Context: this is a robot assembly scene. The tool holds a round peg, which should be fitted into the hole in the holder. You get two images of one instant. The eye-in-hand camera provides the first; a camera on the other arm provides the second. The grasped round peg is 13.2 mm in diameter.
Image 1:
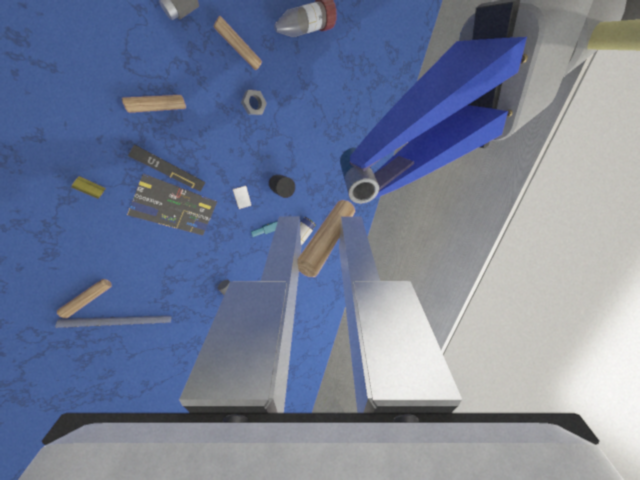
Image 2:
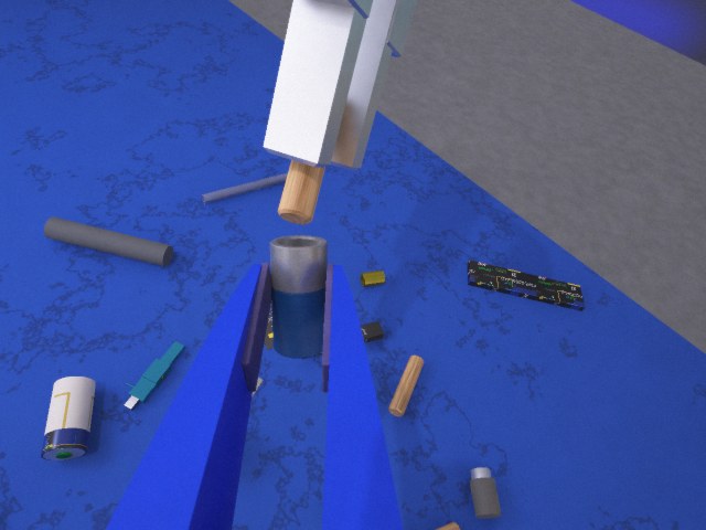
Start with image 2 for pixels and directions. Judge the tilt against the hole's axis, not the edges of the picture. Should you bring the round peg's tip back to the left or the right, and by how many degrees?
The right, 14.6°
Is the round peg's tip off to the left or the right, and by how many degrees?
The left, 14.6°
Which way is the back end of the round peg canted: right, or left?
It's canted right.
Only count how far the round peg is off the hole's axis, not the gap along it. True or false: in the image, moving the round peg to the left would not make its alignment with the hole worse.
False
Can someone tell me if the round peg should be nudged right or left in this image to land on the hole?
It should be nudged right.
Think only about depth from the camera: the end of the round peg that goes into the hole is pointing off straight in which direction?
Toward the camera
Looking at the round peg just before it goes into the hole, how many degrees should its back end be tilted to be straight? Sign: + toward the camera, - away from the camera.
+28.7°
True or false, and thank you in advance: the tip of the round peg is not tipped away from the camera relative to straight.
True
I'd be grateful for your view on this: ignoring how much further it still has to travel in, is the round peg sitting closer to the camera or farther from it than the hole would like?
farther
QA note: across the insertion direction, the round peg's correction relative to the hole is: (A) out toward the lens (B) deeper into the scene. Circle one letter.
A
